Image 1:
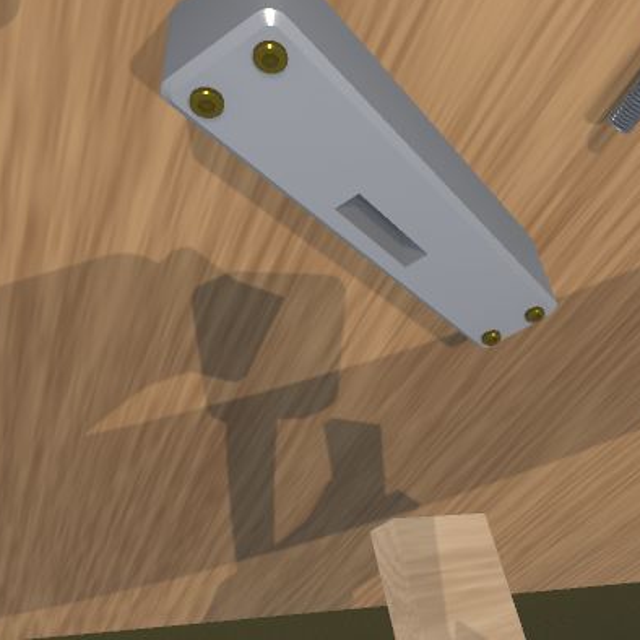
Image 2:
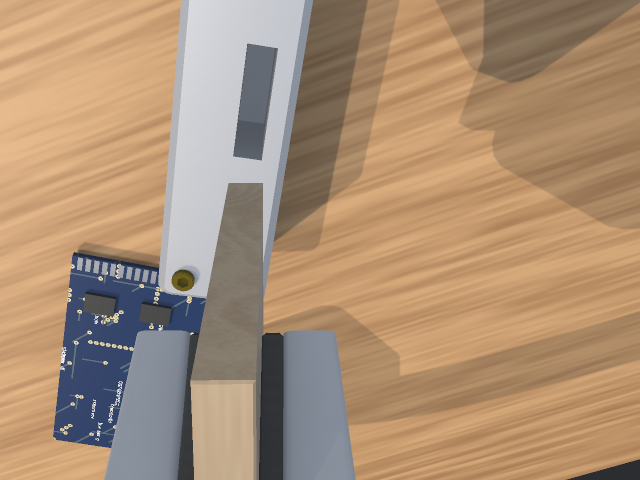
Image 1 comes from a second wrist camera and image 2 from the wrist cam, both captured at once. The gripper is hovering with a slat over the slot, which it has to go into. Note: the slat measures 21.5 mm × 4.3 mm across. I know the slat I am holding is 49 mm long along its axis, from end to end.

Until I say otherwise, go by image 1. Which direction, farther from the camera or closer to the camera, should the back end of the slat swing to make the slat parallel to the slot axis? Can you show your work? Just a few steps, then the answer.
If it were straight, the slat would be seen about 70° from end-on
It's seen about 79° from end-on
Its back end leans 79 - 70 = 9° farther from the camera, so its tip points closer to the camera
So: closer
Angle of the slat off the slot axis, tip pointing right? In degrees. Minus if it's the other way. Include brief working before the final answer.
Tip at (431, 520)
10 mm back along its center line: (452, 593)
If it were straight, that would be at (444, 593)
The difference has a component of 7.4 px right
At about 7.53 px/mm, that's 7.4 / 7.53 = 1.0 mm
Its back end leans asin(1.0 / 10) = 6° that way, so its tip points left
So: -6
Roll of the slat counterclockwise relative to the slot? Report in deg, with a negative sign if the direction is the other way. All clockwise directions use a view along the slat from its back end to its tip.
8
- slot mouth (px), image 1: (383, 232)
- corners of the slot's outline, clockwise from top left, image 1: (334, 208), (359, 193), (427, 254), (405, 267)
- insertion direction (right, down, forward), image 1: [-0.24, -0.73, 0.64]
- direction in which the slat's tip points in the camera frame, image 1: [-0.33, -0.81, 0.49]
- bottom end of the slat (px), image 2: (246, 263)
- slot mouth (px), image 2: (254, 104)
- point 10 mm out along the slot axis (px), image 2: (252, 123)
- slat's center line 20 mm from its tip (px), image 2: (241, 332)
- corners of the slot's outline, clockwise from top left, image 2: (247, 43), (278, 48), (261, 160), (233, 156)
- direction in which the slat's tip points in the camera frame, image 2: [-0.06, -0.34, 0.94]
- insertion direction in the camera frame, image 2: [-0.04, -0.50, 0.86]
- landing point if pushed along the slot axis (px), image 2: (259, 105)
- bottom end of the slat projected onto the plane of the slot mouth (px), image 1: (379, 235)
